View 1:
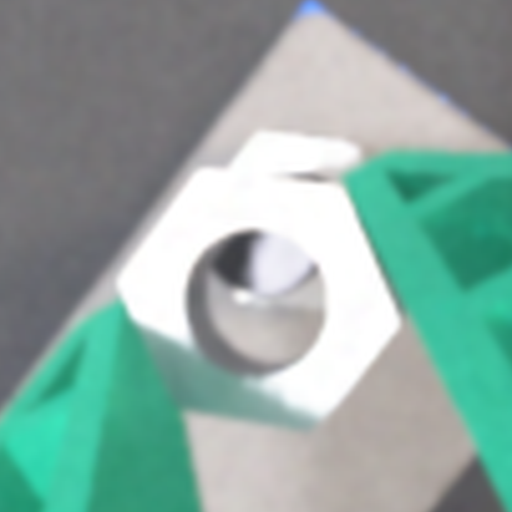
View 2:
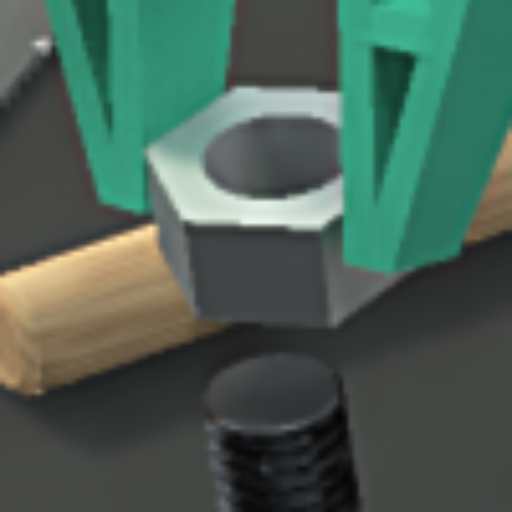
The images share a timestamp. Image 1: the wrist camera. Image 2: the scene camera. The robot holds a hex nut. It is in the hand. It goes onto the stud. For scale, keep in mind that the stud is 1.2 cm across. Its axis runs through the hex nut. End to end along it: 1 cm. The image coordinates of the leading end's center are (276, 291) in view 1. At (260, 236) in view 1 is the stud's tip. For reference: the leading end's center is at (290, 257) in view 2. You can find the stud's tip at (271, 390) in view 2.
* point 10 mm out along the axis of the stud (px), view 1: (246, 241)
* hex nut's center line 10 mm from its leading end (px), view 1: (255, 301)
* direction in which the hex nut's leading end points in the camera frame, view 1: [0.27, -0.01, 0.96]
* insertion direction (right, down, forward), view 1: [0.21, -0.01, 0.98]
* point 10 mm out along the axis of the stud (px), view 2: (256, 290)
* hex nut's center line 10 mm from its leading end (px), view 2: (277, 158)
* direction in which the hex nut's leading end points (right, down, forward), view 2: [0.20, 0.84, 0.50]
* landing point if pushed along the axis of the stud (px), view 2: (305, 360)
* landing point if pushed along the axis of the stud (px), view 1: (288, 282)
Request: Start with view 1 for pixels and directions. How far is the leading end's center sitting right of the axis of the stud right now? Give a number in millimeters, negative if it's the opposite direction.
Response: +2.6
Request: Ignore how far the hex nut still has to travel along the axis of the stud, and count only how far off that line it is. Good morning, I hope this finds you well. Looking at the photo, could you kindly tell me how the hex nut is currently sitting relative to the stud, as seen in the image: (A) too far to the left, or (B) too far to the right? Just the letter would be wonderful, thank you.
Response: B
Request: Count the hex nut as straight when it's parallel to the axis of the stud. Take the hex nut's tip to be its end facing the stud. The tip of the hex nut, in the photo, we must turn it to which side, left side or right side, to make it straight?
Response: left
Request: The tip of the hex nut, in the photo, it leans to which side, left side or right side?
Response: right
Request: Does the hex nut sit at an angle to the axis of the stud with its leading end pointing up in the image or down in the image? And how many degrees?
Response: 0°
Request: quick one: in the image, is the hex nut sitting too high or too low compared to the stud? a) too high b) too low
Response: b
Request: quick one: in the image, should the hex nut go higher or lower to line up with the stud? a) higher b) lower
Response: a
